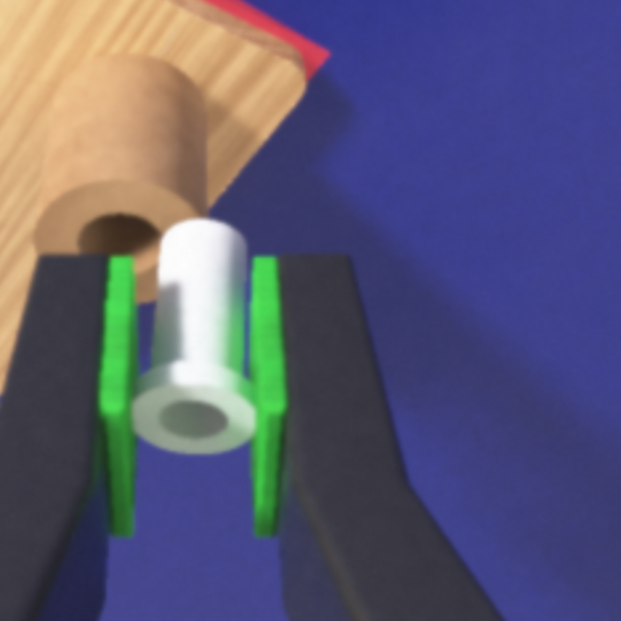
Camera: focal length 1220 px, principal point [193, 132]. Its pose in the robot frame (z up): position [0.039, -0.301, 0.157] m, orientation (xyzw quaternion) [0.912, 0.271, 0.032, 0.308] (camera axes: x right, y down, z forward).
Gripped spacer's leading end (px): [204, 248]
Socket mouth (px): [120, 244]
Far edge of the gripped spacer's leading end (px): [203, 275]
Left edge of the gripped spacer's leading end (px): [162, 245]
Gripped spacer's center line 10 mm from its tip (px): [198, 336]
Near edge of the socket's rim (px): [120, 212]
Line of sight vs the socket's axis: 44.6 deg
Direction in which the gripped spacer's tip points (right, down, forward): [0.06, -0.70, 0.71]
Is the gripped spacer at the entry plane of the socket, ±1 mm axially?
Yes
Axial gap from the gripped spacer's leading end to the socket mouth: 0.6 mm
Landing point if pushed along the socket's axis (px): [204, 244]
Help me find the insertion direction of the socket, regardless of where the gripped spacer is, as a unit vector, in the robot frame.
[-0.13, 0.00, -0.99]
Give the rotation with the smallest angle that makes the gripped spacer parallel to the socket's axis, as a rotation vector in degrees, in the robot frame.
[-6, 0, 1]
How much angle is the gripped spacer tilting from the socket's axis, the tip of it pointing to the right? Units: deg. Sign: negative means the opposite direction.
3.1
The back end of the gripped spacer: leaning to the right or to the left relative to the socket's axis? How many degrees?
3.1 deg left
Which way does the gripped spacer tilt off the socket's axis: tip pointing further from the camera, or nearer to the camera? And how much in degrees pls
5.5 deg nearer
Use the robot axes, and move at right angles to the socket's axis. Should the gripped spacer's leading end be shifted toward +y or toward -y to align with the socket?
-y
